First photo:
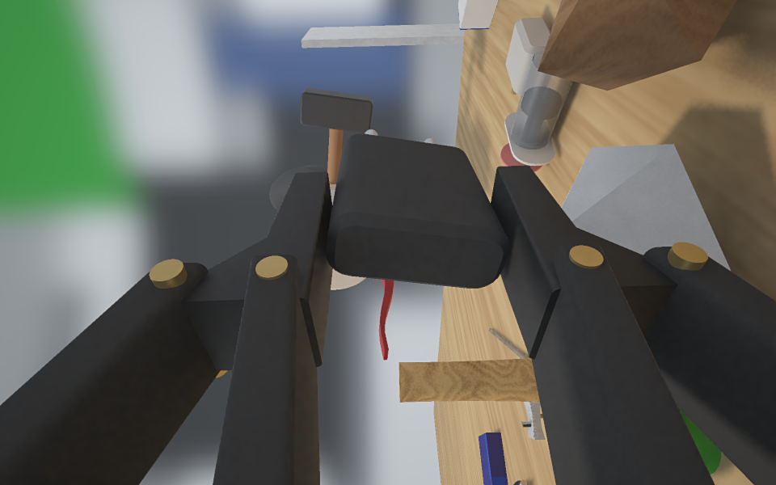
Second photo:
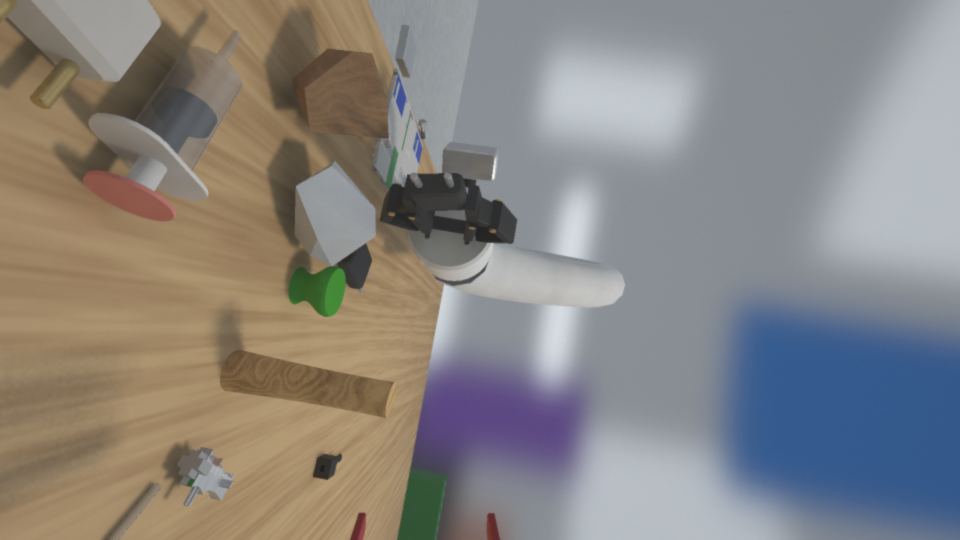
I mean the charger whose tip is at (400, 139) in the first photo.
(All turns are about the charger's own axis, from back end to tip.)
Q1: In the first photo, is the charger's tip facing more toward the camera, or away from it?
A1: away

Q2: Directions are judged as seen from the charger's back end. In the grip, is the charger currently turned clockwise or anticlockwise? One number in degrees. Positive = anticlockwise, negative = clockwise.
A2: -10

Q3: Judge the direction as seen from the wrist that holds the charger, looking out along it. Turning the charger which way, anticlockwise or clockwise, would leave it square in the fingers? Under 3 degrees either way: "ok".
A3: anticlockwise

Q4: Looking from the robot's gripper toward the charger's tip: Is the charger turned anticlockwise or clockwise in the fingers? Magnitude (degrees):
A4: clockwise, 10 degrees
